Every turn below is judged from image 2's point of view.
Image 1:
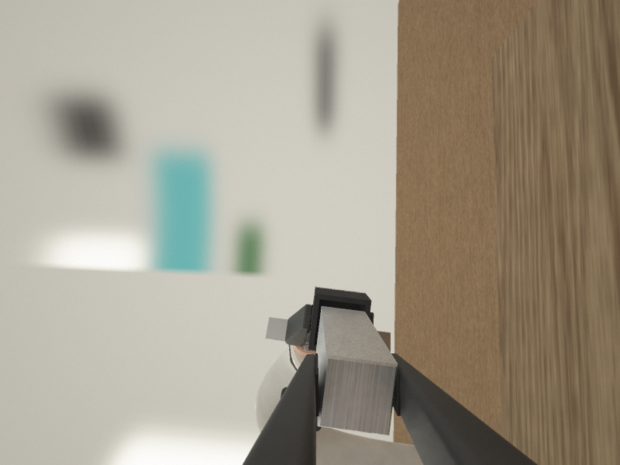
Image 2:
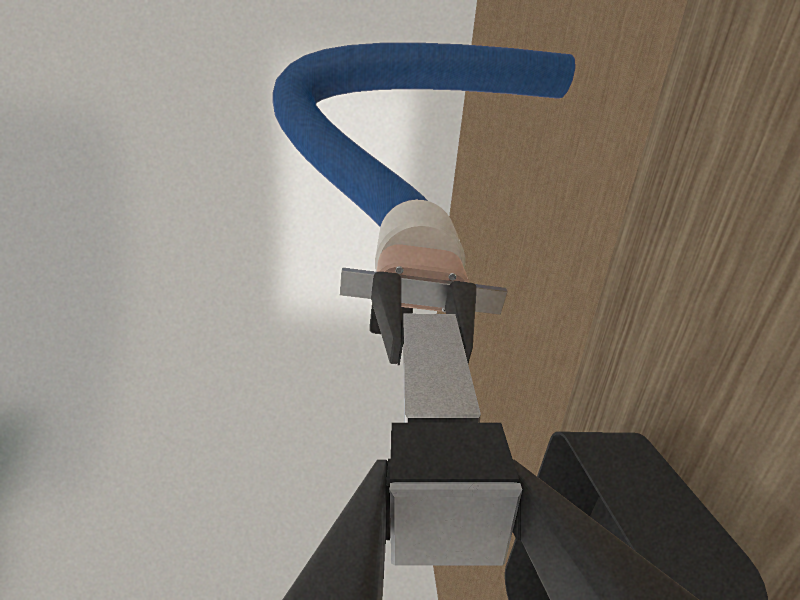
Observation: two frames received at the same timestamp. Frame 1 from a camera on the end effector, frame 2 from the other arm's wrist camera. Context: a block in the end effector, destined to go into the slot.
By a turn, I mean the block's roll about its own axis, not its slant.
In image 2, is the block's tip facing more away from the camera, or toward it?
toward
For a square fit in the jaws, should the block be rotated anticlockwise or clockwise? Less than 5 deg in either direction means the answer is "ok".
clockwise
